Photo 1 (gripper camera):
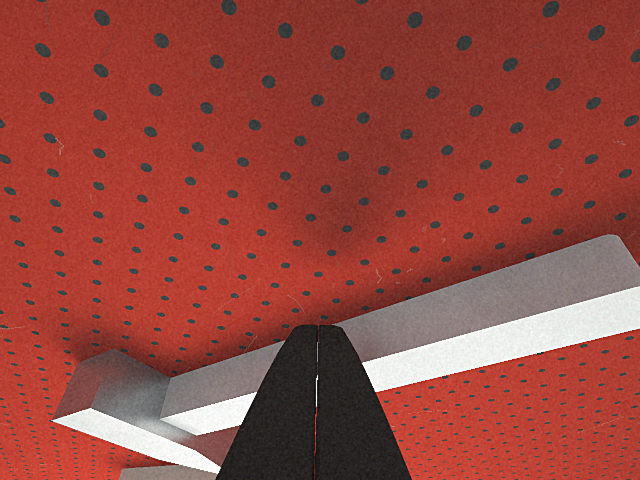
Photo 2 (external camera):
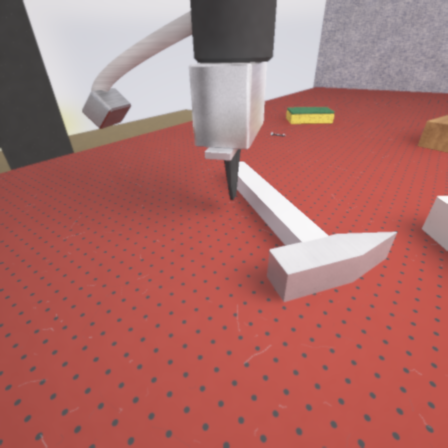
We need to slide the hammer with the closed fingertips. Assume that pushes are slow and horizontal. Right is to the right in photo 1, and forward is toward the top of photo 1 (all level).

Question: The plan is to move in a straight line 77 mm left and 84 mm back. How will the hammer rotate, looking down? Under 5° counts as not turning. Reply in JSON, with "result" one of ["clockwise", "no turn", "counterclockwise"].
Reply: {"result": "no turn"}

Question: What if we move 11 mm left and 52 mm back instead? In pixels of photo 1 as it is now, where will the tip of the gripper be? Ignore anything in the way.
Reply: [292, 395]

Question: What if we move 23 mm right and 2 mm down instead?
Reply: [388, 323]

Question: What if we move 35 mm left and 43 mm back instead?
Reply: [229, 385]

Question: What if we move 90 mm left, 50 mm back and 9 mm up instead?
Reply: [90, 412]
